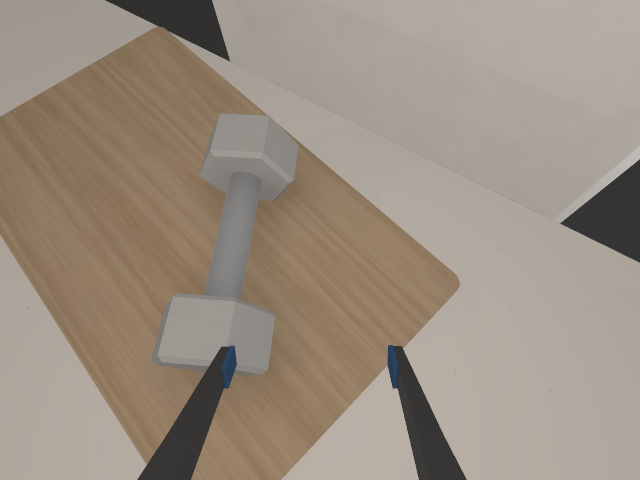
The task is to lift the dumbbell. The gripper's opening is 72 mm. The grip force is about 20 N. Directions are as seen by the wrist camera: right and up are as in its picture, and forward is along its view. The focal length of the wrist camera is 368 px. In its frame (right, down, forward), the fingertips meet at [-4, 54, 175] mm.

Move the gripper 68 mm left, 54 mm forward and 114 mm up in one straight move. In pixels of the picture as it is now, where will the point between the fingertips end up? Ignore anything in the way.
[204, 143]

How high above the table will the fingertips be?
90 mm

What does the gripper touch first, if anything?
Nothing

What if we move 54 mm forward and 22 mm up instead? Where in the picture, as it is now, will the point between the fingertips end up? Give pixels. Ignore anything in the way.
[313, 291]

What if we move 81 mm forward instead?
[314, 318]

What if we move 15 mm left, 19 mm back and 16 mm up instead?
[274, 329]

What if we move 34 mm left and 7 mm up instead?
[239, 340]
